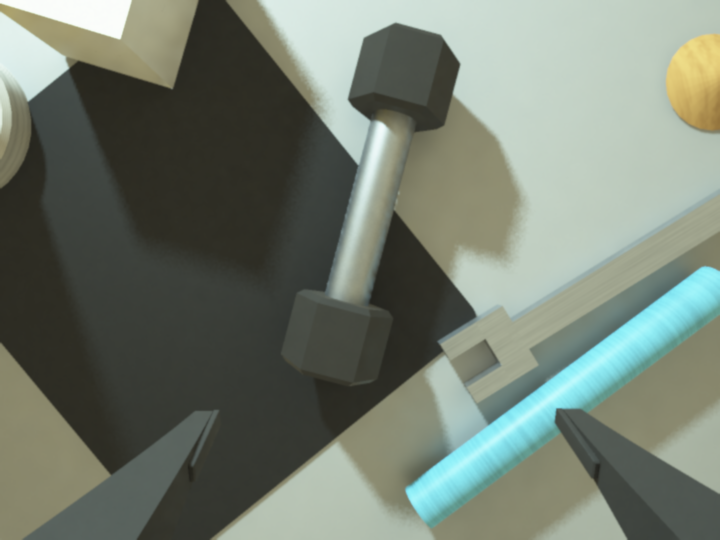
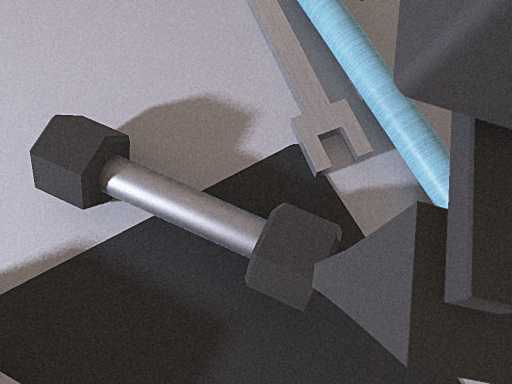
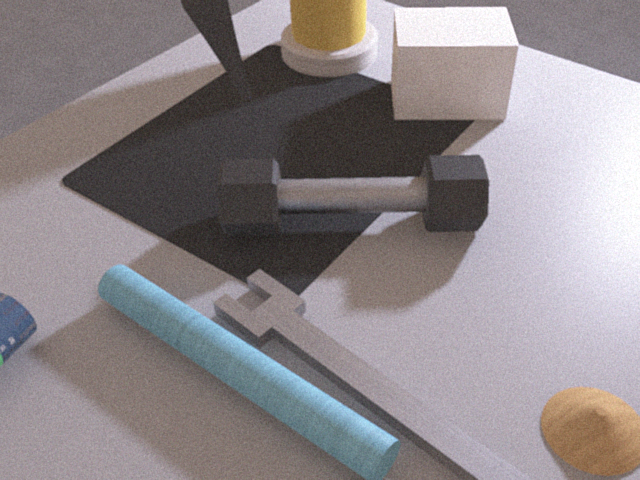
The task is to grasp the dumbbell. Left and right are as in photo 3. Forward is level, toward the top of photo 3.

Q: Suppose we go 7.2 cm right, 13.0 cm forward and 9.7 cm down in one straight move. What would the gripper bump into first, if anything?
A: Nothing
